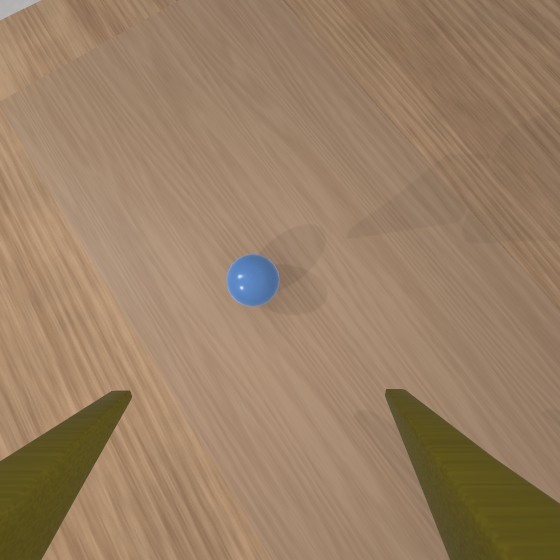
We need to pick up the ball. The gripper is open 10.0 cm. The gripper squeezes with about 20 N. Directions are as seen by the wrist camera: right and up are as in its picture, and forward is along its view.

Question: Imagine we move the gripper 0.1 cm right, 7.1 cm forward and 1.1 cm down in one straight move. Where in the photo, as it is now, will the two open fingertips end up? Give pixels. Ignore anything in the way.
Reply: [195, 362] and [341, 361]

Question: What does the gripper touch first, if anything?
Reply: Nothing
